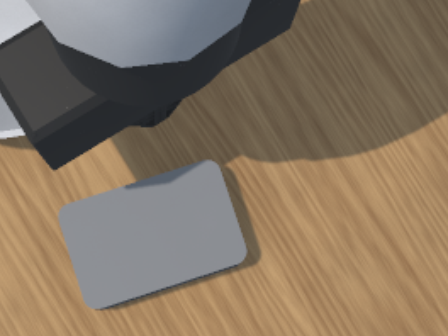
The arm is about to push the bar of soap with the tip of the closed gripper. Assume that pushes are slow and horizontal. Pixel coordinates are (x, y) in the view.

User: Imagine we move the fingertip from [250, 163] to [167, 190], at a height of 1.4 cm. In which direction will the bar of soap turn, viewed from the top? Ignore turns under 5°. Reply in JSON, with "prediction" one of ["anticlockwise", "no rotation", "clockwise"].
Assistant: {"prediction": "anticlockwise"}
